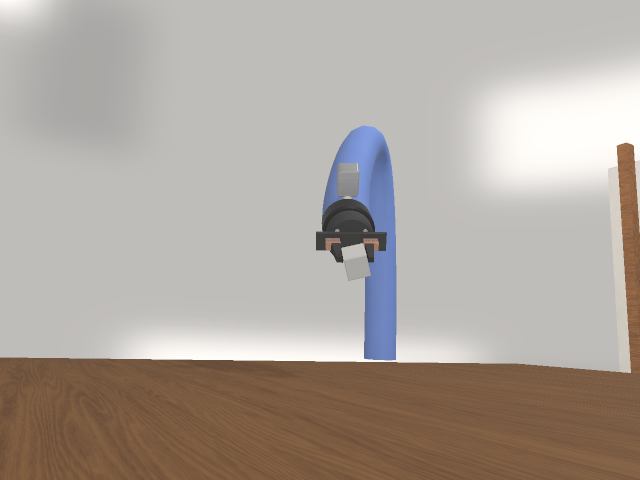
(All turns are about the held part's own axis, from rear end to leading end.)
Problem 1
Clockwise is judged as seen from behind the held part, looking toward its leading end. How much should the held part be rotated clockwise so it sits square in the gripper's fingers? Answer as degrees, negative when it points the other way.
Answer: -14

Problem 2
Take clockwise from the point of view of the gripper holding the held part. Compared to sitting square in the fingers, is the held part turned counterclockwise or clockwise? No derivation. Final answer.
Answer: clockwise

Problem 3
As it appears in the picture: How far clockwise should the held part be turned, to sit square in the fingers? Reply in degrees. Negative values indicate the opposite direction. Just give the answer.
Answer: 14
